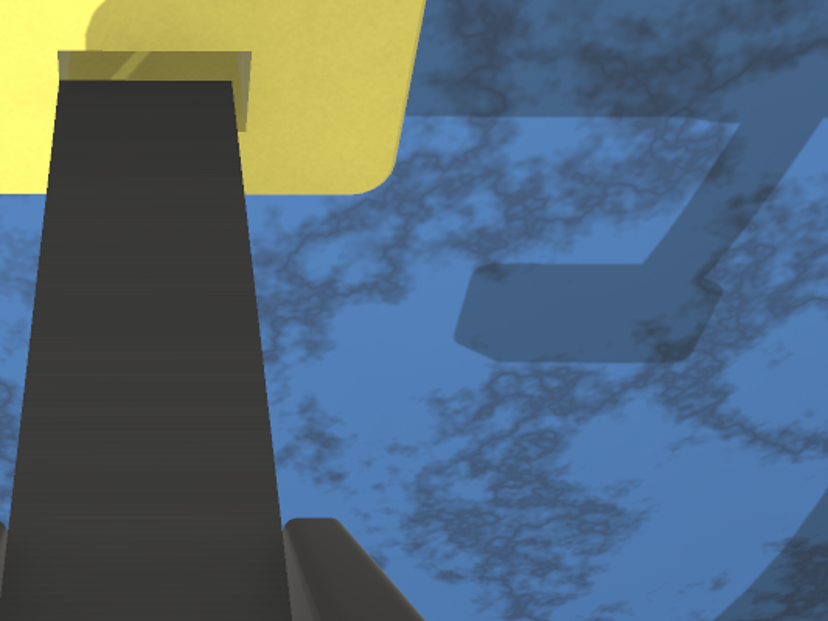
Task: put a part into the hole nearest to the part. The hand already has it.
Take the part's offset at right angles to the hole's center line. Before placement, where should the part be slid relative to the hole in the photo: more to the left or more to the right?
It should be slid more to the right.
